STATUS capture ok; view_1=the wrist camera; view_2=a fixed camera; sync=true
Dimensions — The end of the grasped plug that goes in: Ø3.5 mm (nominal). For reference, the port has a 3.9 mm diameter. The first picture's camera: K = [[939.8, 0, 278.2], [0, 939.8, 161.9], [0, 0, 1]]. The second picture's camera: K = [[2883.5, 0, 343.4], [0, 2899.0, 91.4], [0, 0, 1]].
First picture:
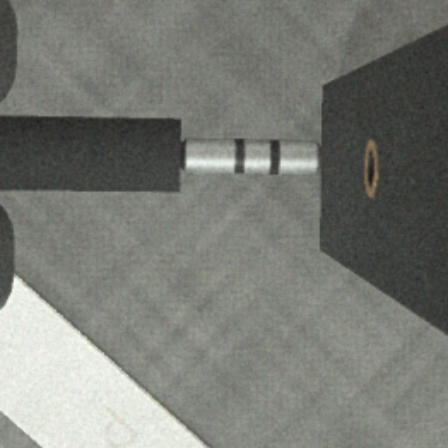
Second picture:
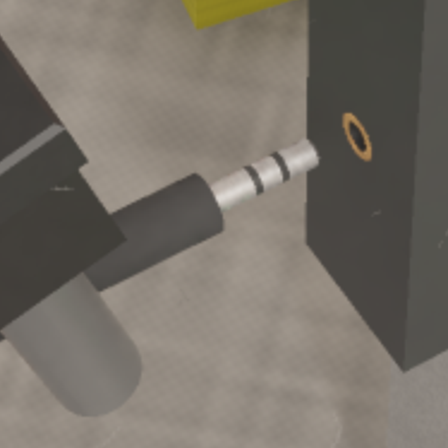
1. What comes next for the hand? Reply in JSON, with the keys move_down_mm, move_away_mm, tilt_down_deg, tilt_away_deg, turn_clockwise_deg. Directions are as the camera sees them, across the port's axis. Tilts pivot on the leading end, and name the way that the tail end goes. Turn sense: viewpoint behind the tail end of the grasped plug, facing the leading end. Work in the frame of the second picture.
{"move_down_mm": 0.8, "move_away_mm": -0.7, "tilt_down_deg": 0, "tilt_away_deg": 0, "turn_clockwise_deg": 0}
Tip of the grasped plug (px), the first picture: (319,157)
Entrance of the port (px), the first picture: (371,168)
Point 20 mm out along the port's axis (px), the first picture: (172,165)
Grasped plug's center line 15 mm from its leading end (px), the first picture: (170,155)
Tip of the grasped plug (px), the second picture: (313,150)
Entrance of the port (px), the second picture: (357,136)
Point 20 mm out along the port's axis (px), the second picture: (206,210)
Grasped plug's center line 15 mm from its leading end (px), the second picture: (199,206)
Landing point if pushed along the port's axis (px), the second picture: (352,131)
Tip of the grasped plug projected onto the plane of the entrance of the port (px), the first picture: (370,158)
